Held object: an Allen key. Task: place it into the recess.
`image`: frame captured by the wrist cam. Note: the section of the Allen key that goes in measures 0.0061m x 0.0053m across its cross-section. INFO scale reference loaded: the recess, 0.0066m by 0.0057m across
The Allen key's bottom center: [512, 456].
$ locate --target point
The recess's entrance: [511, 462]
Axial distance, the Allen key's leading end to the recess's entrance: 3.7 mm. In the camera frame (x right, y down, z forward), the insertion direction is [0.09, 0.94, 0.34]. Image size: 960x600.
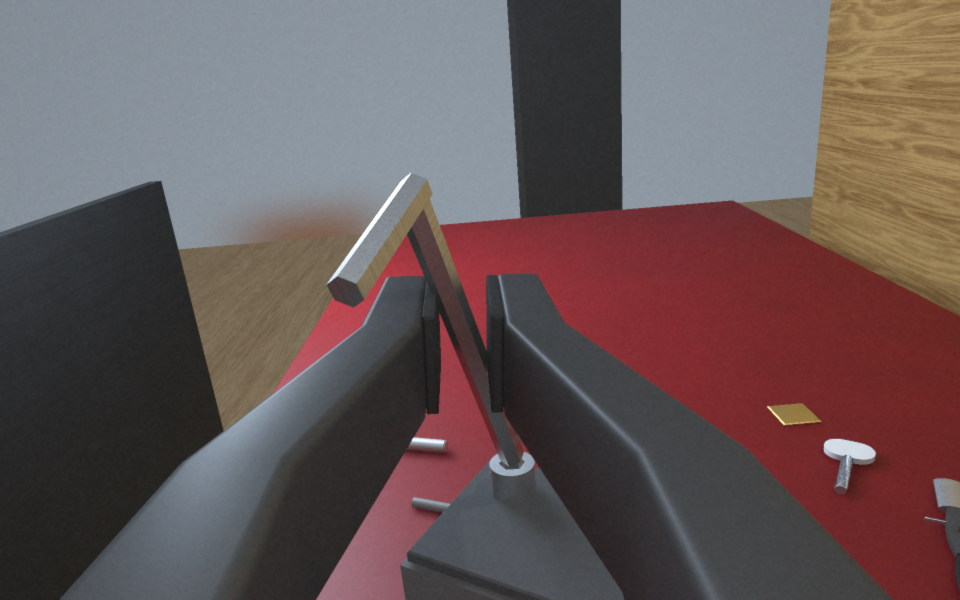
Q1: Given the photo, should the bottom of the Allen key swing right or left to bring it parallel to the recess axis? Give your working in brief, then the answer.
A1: Bottom at [512, 456]
50 mm back along its center line: [451, 300]
If it were straight, that would be at [497, 259]
The difference has a component of 46.9 px left
At about 4.83 px/mm, that's 46.9 / 4.83 = 9.7 mm
Its rear end leans asin(9.7 / 50) = 11° that way, so its bottom points right
=> left
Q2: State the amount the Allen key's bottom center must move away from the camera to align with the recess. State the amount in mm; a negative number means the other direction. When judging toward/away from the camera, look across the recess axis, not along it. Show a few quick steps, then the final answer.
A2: Bottom at [512, 456], recess at [511, 462]
Gap along the axis ≈ 3.7 mm
Pushed straight in, it lands at [513, 470]
Its miss has a component of 7.5 px toward the camera
Scale that way ≈ 2.32 px/mm
Offset = 7.5 / 2.32 = 3.2 mm
=> 3.2
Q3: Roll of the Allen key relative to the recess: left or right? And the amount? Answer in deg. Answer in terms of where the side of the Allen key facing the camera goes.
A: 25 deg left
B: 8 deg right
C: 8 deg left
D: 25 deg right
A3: B
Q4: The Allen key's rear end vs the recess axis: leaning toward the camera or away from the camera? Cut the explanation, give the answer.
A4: toward
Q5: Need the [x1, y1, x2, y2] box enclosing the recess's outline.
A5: [499, 455, 524, 469]
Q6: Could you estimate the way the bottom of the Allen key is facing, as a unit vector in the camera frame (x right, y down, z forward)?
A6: [0.28, 0.75, 0.60]
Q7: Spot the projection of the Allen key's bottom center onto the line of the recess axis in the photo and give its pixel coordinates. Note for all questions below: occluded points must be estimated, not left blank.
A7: [510, 449]
